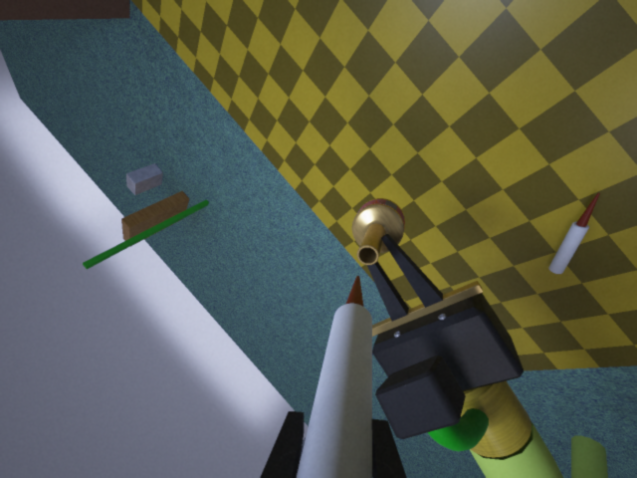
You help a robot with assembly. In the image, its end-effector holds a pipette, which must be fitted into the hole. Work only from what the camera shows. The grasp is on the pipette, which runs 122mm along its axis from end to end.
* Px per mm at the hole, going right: 1.5
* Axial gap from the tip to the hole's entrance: 27 mm
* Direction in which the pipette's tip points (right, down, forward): [0.18, -0.29, 0.94]
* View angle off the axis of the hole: 26°
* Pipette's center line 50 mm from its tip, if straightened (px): [336, 333]
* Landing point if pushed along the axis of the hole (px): [365, 257]
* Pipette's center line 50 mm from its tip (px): [352, 327]
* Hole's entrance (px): [367, 255]
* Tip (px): [358, 277]
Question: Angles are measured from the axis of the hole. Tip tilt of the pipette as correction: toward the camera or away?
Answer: As correction, the tip should be tilted 7° toward the camera.
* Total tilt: 9°
